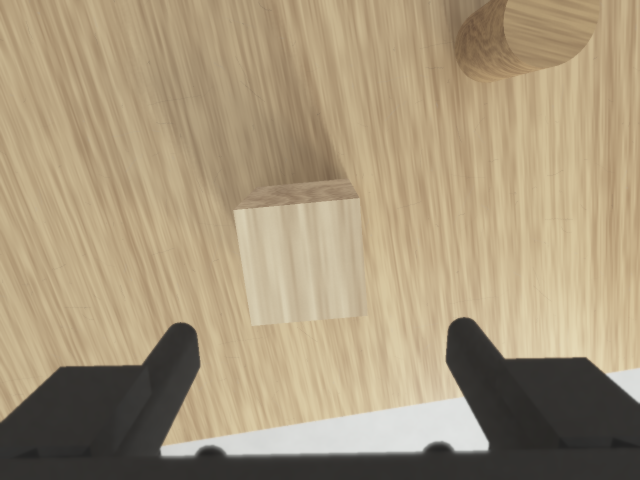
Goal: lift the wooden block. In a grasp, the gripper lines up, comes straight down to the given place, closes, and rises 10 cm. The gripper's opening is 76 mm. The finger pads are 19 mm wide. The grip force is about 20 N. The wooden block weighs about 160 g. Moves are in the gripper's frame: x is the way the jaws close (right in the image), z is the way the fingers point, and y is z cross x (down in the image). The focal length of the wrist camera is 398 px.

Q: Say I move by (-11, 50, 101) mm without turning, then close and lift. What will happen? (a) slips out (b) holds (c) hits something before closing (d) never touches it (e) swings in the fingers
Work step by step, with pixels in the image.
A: Open fingertips: (239, 330) and (368, 328)
Their height above the table: 48 mm
Way in: clear.
Between the pads: nothing. They close 7 mm to the side of it.
Answer: d
